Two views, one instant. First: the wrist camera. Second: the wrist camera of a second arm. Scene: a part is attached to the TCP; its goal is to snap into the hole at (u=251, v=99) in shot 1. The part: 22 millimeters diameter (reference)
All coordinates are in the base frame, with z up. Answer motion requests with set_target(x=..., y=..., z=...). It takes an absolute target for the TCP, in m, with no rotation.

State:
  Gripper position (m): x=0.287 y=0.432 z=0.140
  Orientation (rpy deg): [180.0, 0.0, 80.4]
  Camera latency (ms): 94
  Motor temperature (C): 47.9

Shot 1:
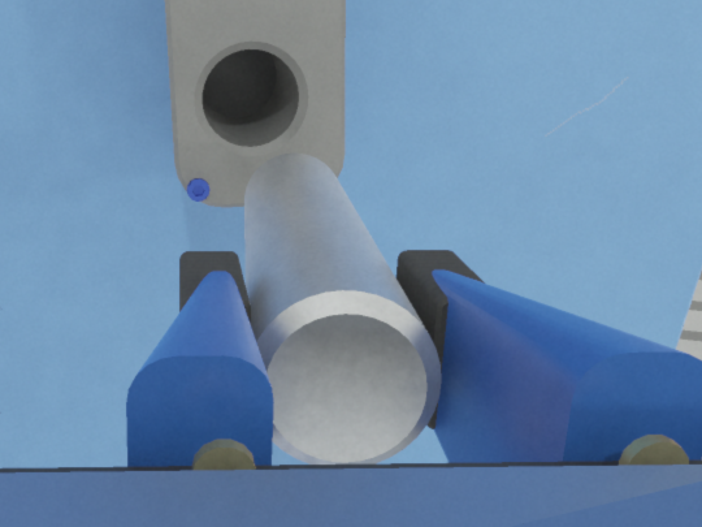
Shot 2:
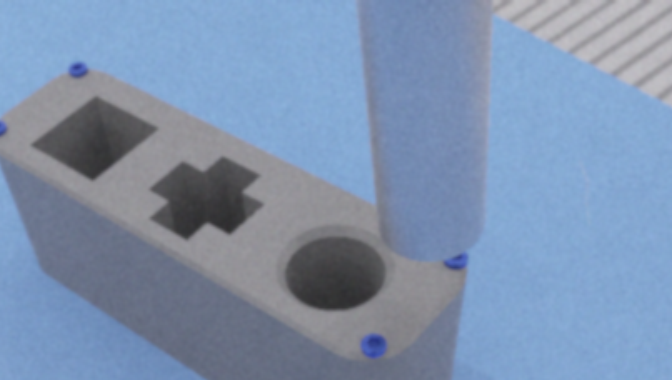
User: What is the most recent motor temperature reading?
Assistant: 47.9 C

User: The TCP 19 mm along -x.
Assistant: set_target(x=0.268, y=0.432, z=0.140)
